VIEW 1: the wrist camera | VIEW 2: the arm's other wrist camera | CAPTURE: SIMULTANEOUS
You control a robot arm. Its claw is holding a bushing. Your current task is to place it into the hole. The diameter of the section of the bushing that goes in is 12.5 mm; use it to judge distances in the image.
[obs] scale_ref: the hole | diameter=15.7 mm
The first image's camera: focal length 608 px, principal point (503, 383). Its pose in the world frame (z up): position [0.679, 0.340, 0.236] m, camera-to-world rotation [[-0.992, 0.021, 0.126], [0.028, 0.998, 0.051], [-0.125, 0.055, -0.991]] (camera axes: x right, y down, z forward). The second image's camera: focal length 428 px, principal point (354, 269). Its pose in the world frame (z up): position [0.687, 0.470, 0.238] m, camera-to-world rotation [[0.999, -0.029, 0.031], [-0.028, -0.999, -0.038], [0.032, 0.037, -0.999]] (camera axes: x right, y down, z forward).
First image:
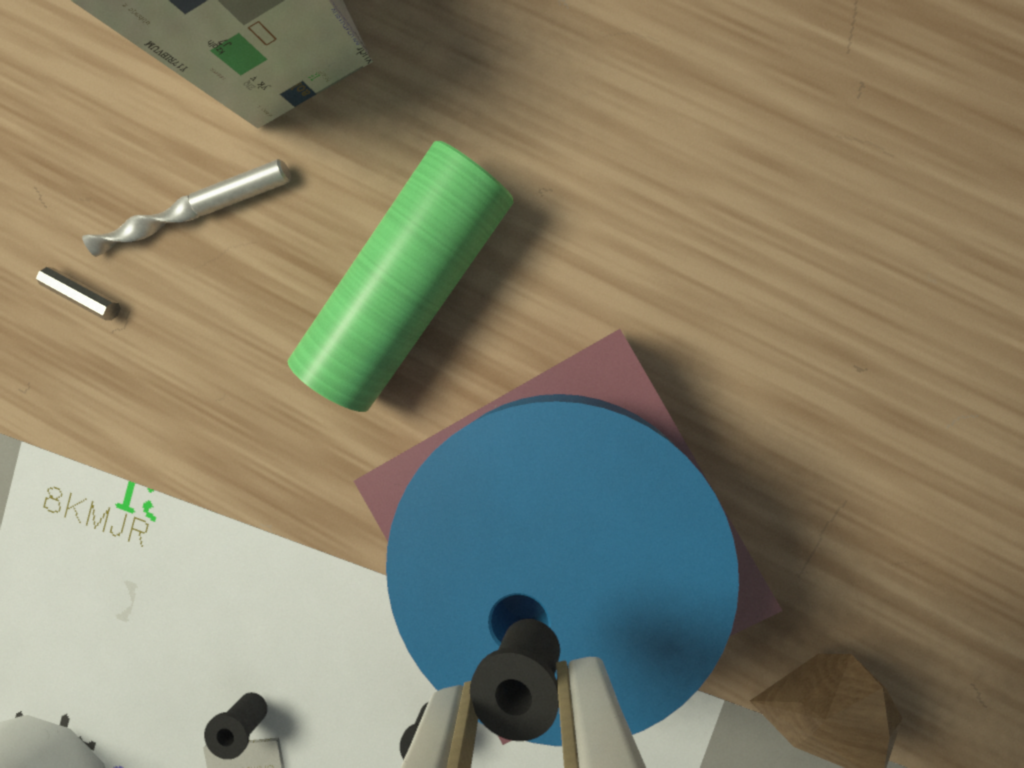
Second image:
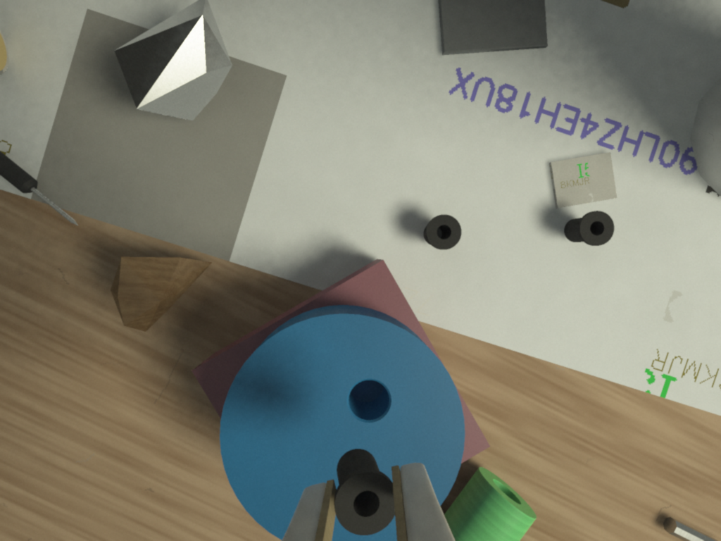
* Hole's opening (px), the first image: (519, 624)
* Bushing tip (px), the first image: (531, 647)
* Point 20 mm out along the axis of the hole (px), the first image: (510, 661)
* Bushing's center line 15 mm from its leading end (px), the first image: (517, 685)
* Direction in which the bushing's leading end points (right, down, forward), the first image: [0.22, -0.06, 0.97]
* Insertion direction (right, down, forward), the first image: [0.12, -0.05, 0.99]
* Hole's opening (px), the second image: (369, 400)
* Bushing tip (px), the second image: (356, 468)
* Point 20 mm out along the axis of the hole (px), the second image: (373, 421)
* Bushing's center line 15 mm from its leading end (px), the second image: (364, 495)
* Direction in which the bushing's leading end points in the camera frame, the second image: [-0.13, -0.03, 0.99]
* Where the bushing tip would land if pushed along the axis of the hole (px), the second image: (353, 426)
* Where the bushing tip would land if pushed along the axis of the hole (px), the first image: (541, 589)
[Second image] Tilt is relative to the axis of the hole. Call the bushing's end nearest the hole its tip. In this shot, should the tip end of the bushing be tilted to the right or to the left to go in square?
It should be tilted to the right.
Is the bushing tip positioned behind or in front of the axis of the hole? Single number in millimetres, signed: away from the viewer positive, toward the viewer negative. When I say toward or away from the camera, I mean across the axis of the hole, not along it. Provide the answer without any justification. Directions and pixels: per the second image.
9.1
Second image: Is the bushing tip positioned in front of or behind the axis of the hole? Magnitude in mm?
Behind, 9.1 mm
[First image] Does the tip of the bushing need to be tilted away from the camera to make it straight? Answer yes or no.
yes
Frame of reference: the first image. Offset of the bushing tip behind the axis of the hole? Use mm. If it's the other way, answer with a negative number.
-10.8
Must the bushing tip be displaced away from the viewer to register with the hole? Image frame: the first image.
Yes
